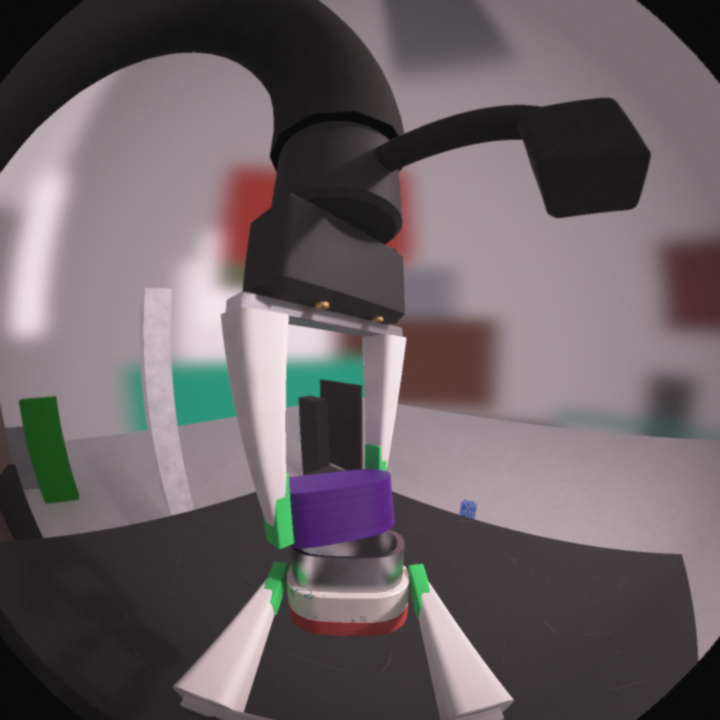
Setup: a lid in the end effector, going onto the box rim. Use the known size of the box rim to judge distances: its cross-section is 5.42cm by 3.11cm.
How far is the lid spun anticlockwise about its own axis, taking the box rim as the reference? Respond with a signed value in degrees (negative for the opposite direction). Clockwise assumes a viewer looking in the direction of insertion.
20

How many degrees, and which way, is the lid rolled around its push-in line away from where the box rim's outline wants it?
20° counterclockwise.

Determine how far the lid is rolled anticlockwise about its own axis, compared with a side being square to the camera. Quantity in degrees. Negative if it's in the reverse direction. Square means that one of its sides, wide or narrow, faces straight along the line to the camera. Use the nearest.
12

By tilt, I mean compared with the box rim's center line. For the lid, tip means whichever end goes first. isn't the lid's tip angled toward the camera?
yes

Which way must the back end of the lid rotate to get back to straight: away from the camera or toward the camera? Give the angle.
Toward the camera, 3°

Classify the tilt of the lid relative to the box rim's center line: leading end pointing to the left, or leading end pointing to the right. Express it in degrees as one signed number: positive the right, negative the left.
5

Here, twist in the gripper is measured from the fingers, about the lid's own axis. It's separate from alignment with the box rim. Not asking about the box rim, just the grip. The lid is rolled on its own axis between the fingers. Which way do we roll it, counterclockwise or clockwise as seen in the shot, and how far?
Counterclockwise, 30°

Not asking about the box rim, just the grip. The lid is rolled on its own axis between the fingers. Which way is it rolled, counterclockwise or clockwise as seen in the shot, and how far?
Clockwise, 30°

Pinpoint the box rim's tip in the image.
(347, 541)

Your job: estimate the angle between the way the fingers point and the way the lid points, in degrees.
9

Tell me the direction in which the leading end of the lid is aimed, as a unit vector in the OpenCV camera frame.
[0.09, 0.98, -0.19]

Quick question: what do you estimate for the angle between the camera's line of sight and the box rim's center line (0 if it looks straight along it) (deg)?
61

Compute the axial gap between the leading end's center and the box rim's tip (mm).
7

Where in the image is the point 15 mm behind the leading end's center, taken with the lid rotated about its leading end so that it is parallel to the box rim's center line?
(333, 500)

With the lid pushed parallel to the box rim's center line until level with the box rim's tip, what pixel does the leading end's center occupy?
(334, 541)

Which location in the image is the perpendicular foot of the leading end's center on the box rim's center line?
(346, 529)
